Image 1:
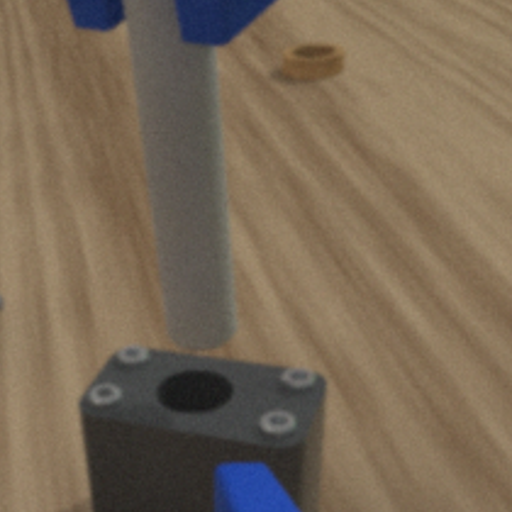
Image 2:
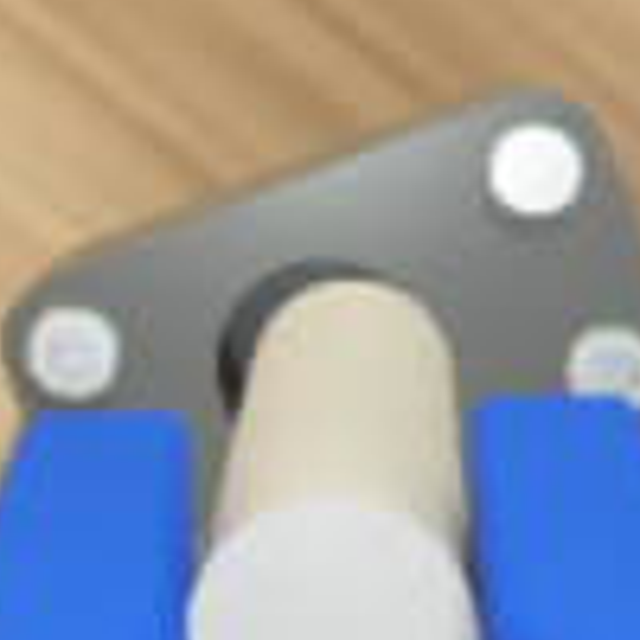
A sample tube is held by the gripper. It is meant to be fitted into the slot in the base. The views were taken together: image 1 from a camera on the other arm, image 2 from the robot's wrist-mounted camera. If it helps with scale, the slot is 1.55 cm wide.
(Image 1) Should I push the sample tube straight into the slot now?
No. Tilt the sample tube's tail end 4° right, pivoting on its tip. Shift the sample tube 2 mm left. Then push it straight in.
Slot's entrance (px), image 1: (194, 391)
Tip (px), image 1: (202, 333)
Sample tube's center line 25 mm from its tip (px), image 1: (189, 212)
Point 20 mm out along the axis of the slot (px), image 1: (191, 303)
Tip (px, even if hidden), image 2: (352, 376)
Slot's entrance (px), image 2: (323, 366)
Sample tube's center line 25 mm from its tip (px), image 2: (346, 450)
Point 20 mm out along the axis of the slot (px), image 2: (325, 399)
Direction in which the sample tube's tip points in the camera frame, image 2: [0.04, -0.18, 0.98]
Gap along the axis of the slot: 14 mm
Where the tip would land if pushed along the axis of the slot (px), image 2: (349, 354)
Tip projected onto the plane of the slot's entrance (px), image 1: (204, 392)
